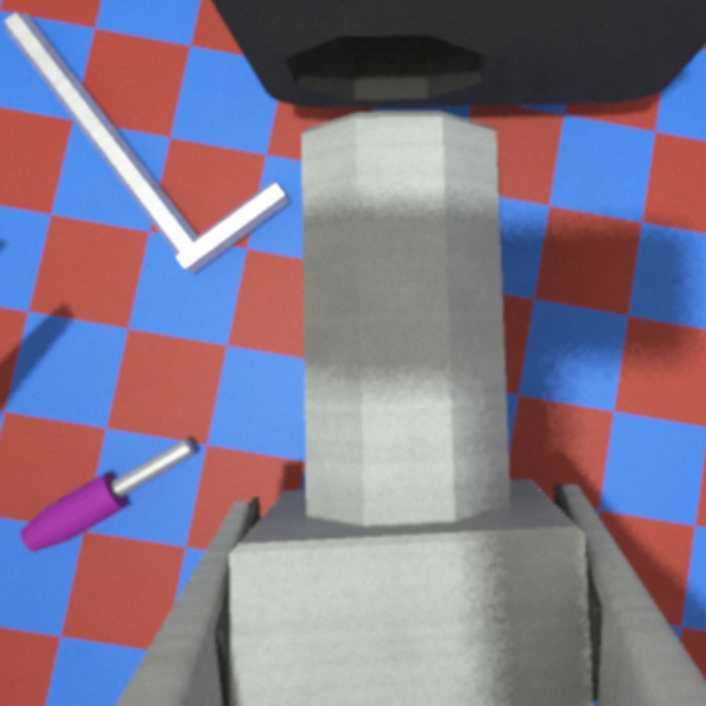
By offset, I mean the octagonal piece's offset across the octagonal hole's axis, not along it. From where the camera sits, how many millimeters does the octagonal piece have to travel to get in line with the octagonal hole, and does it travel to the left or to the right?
1.8 mm, to the left

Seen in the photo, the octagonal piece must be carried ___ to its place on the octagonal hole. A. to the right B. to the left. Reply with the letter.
B

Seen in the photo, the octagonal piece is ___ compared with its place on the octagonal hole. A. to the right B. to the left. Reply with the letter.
A
